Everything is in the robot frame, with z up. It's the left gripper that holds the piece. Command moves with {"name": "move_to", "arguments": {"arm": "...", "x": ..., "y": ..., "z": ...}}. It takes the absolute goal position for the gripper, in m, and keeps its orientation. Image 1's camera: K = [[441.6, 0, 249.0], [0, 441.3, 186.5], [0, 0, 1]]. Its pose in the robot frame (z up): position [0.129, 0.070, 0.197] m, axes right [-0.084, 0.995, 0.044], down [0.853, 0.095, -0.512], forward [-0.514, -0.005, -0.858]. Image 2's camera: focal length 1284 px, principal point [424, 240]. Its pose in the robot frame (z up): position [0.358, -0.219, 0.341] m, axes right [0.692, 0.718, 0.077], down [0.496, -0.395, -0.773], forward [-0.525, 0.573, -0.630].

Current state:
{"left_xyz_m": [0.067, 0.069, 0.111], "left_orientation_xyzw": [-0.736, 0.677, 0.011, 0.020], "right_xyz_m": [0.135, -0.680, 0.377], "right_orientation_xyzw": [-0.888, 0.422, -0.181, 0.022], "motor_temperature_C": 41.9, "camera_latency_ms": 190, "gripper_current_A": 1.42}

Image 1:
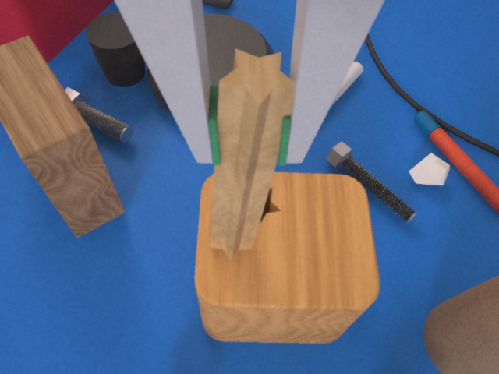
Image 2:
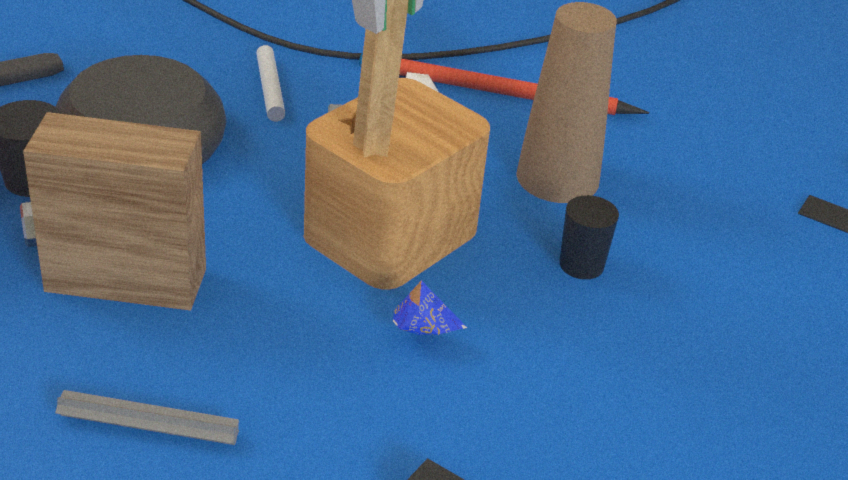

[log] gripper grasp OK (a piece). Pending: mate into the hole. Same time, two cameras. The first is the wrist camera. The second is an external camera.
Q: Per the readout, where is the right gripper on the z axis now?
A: 0.377 m
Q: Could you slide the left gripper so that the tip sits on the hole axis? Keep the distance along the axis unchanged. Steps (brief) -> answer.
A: Now at [0.067, 0.069, 0.111]
Move by [-0.016, 0.009, 0.000]
x: 0.067 - 0.016 = 0.051
y: 0.069 + 0.009 = 0.078
z: 0.111 + 0.000 = 0.111
So: {"name": "move_to", "arguments": {"arm": "left", "x": 0.051, "y": 0.078, "z": 0.111}}
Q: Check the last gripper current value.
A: 1.42 A
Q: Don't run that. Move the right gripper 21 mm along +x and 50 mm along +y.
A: {"name": "move_to", "arguments": {"arm": "right", "x": 0.156, "y": -0.630, "z": 0.377}}
